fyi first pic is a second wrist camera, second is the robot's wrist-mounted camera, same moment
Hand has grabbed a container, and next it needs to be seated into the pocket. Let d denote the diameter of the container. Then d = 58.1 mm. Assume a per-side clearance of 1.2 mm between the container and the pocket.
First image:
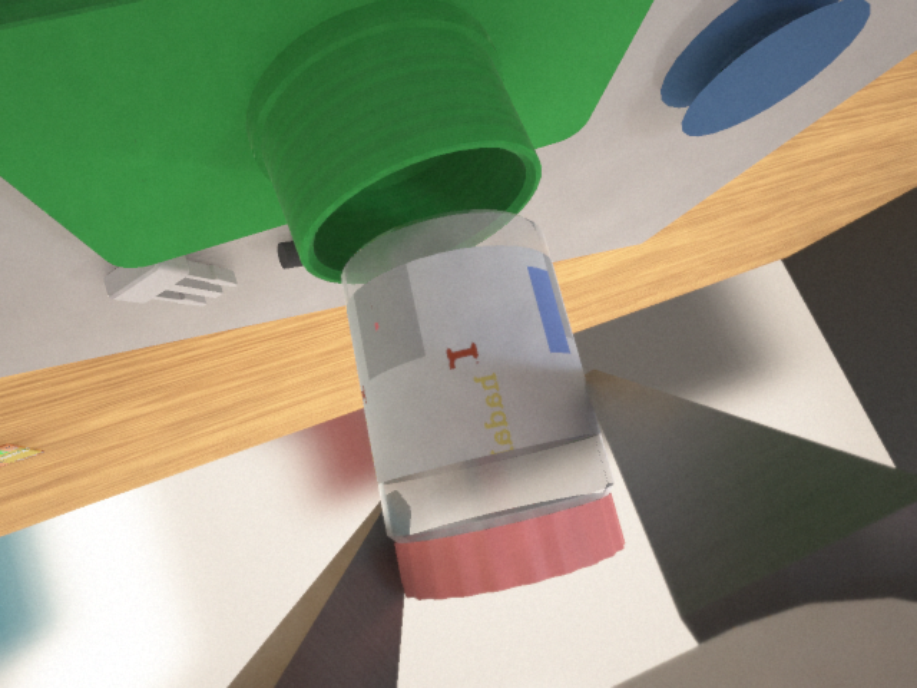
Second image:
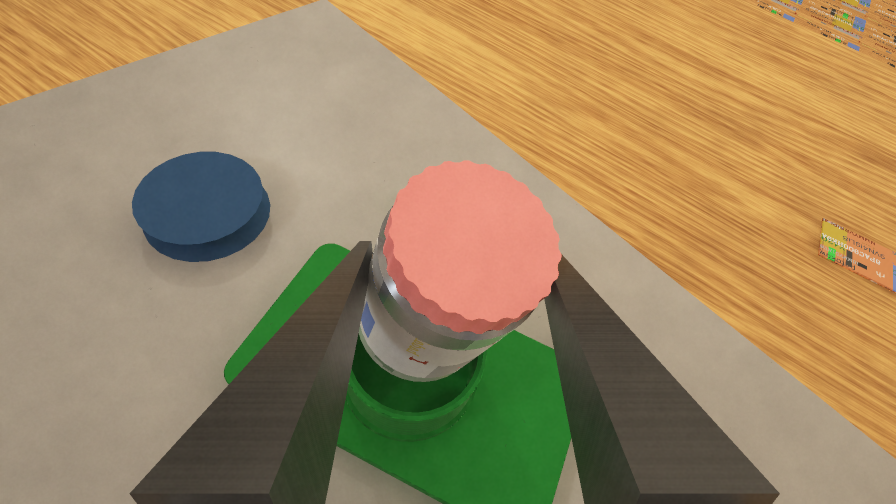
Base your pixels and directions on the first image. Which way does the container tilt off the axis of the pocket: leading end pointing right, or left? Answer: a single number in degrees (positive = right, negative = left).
9

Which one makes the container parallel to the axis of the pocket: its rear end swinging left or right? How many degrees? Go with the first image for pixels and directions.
9° right
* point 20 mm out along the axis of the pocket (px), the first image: (453, 291)
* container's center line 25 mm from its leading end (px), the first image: (462, 342)

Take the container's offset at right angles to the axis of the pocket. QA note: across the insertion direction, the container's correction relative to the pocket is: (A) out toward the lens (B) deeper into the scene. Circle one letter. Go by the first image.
A

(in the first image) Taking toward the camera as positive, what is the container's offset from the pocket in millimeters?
-10 mm
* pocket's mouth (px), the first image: (425, 225)
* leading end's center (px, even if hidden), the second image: (419, 318)

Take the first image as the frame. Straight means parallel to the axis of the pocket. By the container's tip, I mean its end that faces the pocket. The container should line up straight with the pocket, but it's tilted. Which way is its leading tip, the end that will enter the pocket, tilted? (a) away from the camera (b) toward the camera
a

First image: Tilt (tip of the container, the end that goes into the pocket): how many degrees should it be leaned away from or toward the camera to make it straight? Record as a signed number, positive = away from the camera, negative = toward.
-4°
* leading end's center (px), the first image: (442, 259)
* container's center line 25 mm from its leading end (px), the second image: (432, 300)
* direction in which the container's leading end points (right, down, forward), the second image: [-0.28, 0.43, 0.86]
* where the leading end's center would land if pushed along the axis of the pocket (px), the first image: (433, 236)
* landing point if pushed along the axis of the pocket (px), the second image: (418, 325)
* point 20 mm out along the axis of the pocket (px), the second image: (418, 327)
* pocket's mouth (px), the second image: (415, 344)
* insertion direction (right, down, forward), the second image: [-0.14, 0.53, 0.84]
